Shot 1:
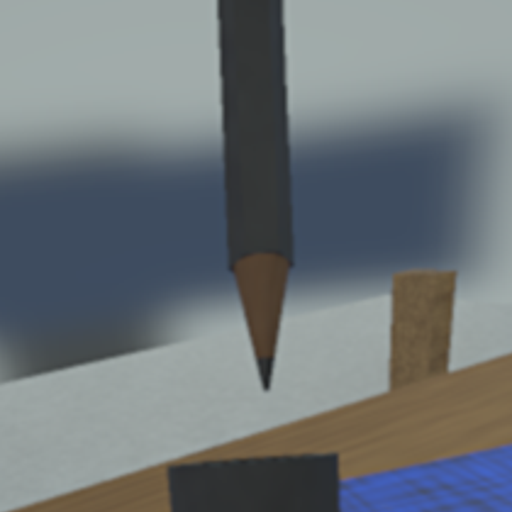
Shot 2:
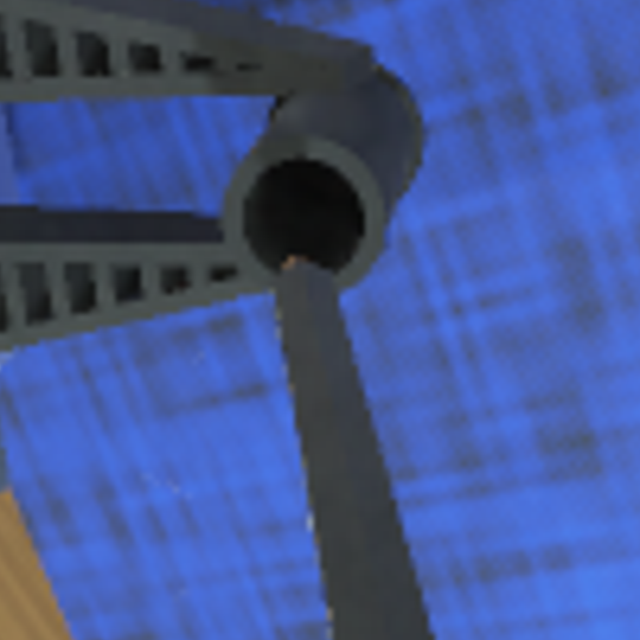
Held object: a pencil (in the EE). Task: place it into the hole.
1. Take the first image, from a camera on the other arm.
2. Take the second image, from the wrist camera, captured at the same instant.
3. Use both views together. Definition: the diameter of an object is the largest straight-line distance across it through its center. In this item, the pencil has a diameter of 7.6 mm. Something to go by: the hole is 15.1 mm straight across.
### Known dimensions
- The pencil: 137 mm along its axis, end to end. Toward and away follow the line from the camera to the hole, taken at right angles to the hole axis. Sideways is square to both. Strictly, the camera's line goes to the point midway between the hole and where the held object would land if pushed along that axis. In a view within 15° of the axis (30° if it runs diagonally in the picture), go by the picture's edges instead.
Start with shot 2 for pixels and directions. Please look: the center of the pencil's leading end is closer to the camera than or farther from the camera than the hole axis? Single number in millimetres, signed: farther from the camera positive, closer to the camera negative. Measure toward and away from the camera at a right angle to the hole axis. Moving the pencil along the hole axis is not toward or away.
1.9

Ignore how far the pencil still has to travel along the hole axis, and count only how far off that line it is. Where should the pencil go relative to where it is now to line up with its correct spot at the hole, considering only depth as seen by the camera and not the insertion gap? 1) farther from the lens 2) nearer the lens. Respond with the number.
2

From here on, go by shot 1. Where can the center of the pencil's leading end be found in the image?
[266, 390]

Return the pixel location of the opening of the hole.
[251, 459]

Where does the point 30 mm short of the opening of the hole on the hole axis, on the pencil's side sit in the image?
[234, 176]

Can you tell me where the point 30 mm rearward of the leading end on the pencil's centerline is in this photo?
[255, 127]

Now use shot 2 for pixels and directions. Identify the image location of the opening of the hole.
[303, 220]

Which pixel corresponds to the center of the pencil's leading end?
[295, 256]

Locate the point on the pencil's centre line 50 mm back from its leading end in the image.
[329, 409]

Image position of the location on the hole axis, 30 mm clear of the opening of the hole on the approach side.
[265, 294]

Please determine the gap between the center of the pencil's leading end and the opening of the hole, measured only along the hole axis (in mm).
7.6 mm

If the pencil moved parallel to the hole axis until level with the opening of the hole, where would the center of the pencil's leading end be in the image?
[303, 238]

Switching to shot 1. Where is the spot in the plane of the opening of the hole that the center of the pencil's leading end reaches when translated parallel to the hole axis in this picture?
[270, 457]
